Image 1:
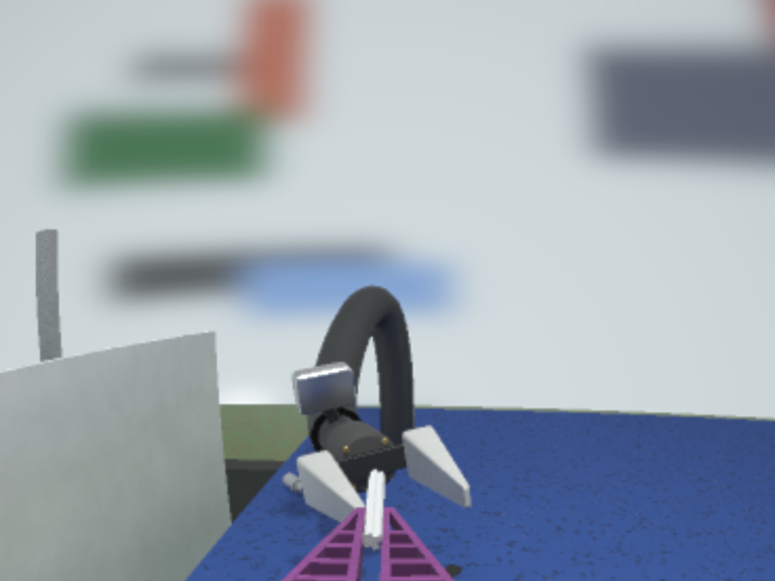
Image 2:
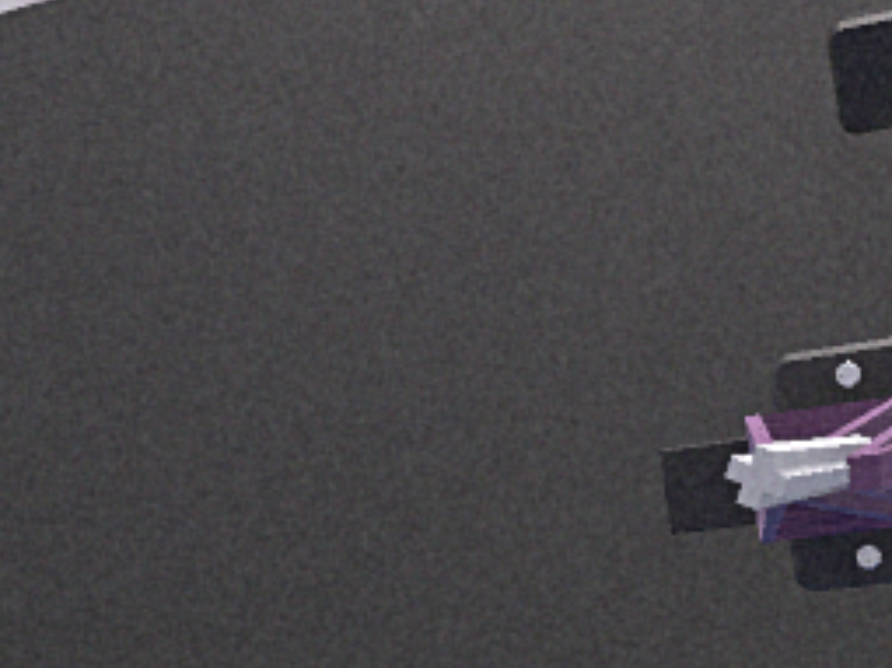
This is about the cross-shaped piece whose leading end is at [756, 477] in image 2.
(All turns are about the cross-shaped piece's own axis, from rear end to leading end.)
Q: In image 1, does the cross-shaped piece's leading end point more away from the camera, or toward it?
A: Away

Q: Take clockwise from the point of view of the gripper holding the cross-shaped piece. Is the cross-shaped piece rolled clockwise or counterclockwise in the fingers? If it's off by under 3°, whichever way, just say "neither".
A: Counterclockwise

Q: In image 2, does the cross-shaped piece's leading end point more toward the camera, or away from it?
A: Toward
